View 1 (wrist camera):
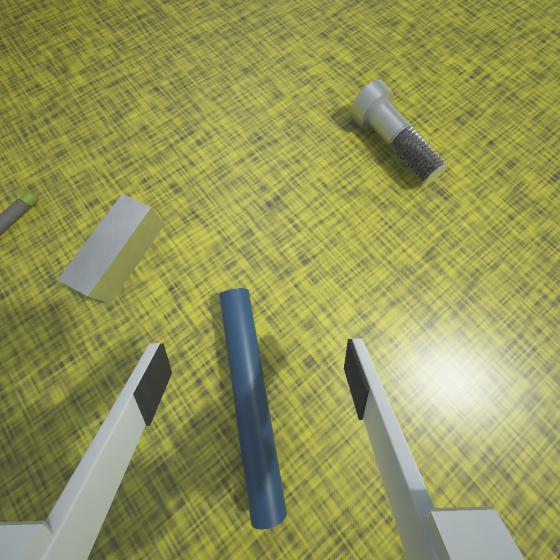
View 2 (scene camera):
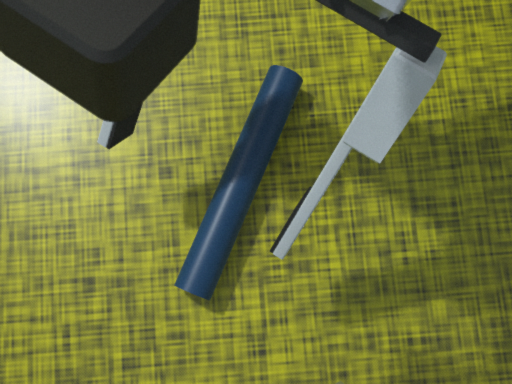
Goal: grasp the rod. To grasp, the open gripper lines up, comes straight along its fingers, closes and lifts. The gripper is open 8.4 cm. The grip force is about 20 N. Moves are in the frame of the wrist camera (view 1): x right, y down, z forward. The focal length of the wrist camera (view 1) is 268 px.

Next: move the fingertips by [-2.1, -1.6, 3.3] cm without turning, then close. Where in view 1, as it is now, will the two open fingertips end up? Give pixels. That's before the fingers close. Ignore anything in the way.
[156, 316] and [297, 312]

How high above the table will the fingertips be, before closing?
2.6 cm

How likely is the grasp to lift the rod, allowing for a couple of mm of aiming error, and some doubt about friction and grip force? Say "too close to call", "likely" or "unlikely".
unlikely

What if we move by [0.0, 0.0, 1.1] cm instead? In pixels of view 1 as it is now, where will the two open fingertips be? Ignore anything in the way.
[177, 351] and [340, 347]

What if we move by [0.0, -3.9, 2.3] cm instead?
[185, 276] and [335, 273]

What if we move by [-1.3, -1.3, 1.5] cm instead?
[155, 325] and [313, 322]

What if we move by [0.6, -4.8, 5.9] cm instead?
[212, 263] and [333, 261]

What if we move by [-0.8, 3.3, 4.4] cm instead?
[185, 389] and [316, 385]

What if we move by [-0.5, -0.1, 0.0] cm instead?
[158, 355] and [335, 351]
